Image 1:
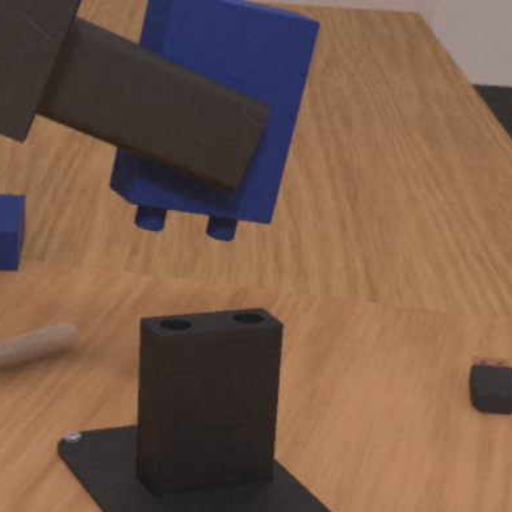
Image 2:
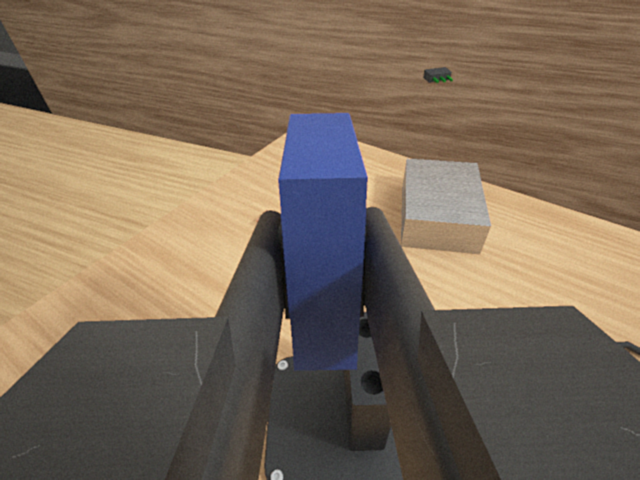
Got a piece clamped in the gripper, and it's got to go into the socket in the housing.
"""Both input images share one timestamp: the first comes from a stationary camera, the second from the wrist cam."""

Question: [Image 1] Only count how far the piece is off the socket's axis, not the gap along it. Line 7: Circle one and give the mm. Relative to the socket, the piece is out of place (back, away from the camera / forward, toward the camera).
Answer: Back, away from the camera, 13 mm

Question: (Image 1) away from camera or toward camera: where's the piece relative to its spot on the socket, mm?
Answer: away from camera, 13 mm

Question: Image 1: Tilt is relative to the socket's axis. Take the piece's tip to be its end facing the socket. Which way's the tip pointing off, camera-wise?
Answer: Toward the camera.

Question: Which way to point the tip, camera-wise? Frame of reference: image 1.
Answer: Away from the camera.

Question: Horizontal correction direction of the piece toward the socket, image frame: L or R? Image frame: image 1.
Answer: R

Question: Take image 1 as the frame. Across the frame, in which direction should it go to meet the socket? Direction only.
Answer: right

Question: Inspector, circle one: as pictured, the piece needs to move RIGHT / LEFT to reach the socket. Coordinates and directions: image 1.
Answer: Right

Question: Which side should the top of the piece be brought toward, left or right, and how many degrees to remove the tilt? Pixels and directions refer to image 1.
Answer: Left, 10°

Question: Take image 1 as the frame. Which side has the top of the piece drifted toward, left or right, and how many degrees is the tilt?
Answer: Right, 10°

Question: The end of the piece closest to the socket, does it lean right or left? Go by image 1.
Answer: It leans left.
